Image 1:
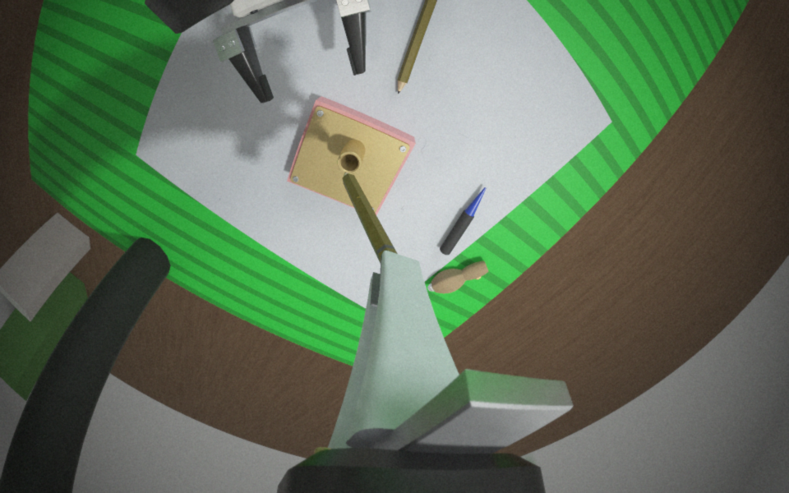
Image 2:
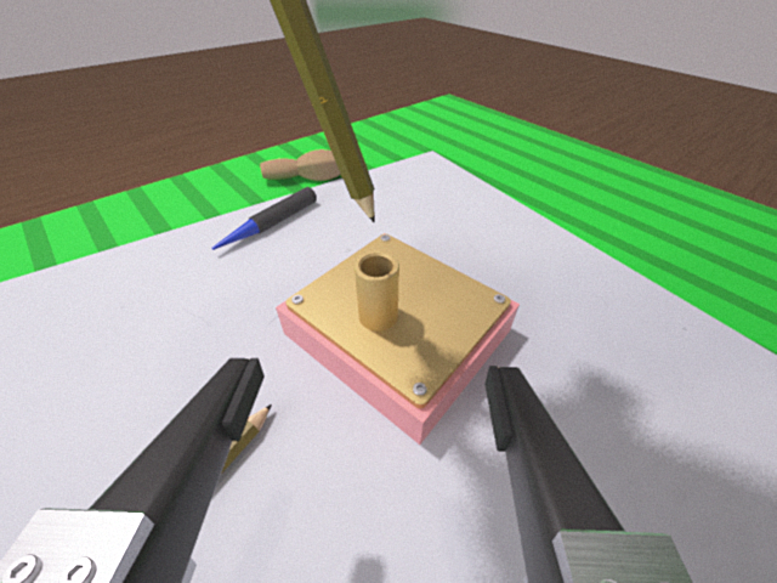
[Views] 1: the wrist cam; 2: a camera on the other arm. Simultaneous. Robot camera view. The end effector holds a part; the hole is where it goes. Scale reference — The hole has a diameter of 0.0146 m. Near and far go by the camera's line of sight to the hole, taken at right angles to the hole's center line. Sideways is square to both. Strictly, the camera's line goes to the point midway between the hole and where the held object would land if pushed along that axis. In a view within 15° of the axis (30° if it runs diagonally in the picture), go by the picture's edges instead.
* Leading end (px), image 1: (345, 172)
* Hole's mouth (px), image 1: (349, 163)
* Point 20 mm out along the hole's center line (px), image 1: (345, 172)
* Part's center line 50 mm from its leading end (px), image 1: (362, 206)
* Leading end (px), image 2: (373, 222)
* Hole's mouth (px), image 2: (376, 264)
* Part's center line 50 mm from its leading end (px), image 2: (321, 85)
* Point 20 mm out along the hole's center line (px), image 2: (375, 227)
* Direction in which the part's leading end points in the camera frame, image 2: [0.30, 0.77, 0.57]
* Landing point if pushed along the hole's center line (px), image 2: (375, 267)
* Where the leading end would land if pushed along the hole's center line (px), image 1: (349, 161)

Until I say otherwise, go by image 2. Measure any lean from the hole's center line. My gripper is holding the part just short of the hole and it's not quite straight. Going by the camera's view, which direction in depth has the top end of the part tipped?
Away from the camera

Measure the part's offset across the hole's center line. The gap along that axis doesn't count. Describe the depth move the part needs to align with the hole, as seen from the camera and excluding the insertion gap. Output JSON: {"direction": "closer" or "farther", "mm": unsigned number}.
{"direction": "farther", "mm": 2}

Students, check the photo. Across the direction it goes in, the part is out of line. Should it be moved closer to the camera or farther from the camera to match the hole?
Farther
